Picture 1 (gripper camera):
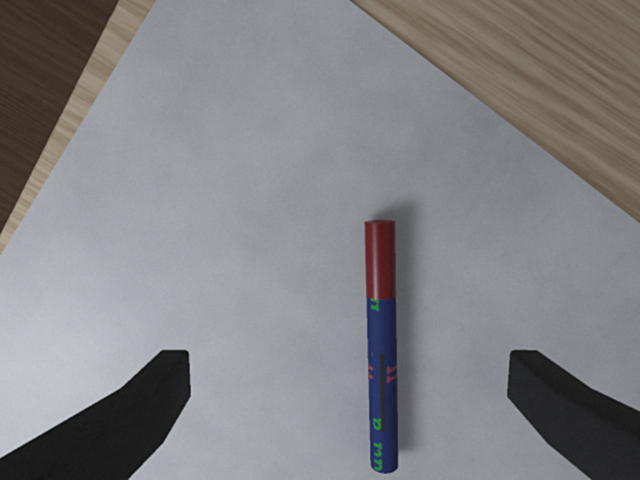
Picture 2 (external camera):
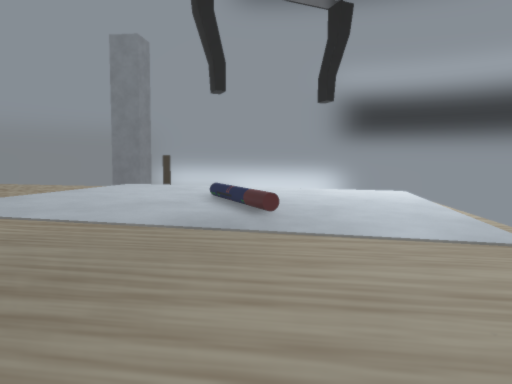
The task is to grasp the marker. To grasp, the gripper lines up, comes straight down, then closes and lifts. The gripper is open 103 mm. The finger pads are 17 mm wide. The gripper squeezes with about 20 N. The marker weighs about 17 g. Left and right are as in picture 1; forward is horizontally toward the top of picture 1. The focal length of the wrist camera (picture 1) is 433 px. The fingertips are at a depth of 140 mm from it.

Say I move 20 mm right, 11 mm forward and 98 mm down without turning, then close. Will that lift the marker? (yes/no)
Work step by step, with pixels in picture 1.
Open fingertips: (278, 273) and (468, 274)
Their height above the table: 4 mm
Way in: clear.
The fingers overlap it by 12 mm from their tips.
Width at the pads: 16 mm
Once gripped, the pads press on it head-on.
Weight: about 17 g
Center of mass: (382, 347), 40 mm horizontally from the middle of where it's gripped
The pads can hold that.
Answer: yes

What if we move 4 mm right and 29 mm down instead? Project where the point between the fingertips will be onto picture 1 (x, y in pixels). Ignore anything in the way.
(353, 340)

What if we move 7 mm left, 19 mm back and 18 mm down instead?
(328, 399)

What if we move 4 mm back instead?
(349, 386)

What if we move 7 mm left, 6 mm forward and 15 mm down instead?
(326, 340)

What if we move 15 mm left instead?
(302, 374)

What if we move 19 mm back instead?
(348, 428)

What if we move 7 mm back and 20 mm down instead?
(345, 367)

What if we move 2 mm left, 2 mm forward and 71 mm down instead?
(334, 303)
